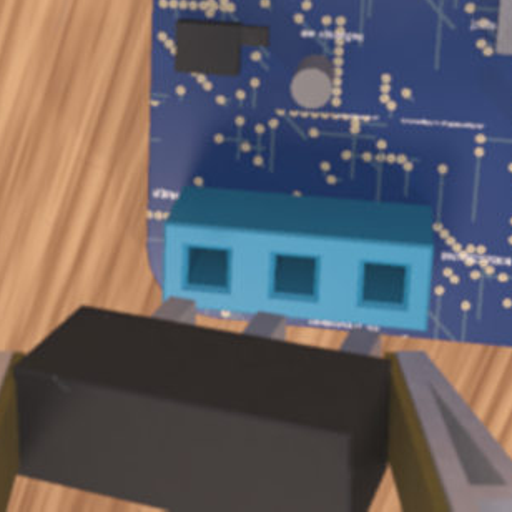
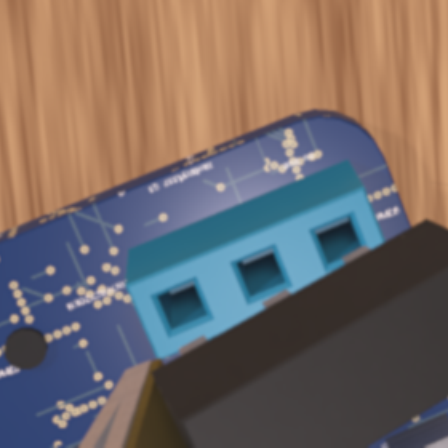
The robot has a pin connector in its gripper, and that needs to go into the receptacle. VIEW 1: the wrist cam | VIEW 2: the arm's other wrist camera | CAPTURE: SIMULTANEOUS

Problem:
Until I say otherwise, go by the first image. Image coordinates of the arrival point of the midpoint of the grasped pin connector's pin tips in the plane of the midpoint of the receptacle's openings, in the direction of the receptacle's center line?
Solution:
(283, 278)
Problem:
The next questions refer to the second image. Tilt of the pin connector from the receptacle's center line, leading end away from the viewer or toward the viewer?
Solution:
Away
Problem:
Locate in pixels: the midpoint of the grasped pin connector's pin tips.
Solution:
(279, 307)
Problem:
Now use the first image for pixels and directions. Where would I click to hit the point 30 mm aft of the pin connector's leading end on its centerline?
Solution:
(177, 452)
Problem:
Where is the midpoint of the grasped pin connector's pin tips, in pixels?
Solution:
(272, 326)
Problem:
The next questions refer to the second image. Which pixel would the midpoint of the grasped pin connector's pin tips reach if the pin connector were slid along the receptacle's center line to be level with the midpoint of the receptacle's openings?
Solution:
(269, 268)
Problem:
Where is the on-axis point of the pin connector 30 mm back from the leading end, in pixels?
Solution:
(359, 380)
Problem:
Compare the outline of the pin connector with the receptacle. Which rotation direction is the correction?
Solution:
Clockwise
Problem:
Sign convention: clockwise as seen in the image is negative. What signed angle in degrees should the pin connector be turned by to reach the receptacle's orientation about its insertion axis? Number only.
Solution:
-1.9
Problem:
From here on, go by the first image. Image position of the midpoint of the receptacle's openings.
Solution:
(294, 277)
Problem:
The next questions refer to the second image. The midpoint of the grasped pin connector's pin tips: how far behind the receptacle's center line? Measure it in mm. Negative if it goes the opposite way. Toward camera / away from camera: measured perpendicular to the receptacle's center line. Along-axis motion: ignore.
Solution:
-1
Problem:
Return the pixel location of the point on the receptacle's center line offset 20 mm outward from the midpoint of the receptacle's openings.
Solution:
(274, 330)
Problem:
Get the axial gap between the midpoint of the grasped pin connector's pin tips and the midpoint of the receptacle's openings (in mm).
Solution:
15 mm
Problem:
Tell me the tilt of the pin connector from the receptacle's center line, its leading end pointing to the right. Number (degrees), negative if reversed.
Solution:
-12.3
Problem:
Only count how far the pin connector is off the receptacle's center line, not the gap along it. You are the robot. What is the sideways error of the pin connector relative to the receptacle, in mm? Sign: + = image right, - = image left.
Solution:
+1 mm
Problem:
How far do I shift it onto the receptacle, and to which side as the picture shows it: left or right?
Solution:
1 mm to the left
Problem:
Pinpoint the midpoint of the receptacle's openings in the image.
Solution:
(261, 274)
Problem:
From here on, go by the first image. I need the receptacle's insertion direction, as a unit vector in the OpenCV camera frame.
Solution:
[0.16, -0.23, 0.96]
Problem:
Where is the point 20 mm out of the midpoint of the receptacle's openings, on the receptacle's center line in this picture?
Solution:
(279, 342)
